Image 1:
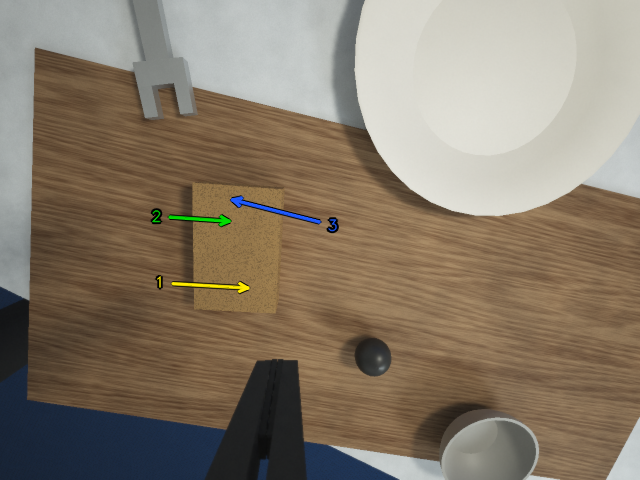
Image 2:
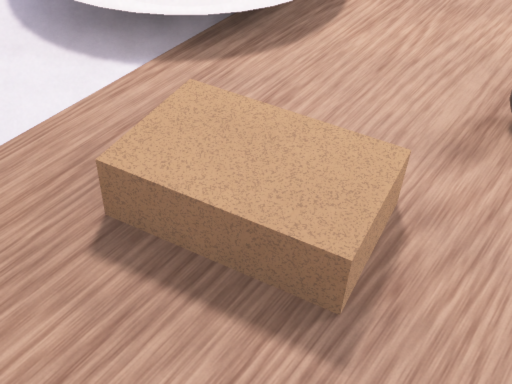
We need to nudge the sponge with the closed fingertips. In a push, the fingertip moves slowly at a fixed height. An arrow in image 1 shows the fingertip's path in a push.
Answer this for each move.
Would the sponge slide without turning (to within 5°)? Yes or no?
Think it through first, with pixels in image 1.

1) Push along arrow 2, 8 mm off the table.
Center of mass: [240, 247]
Path: [170, 217] to [228, 221]
Looking along the push, its line passes 21 mm left of the center of mass.
Pushing on the left turns it clockwise.
Answer: No
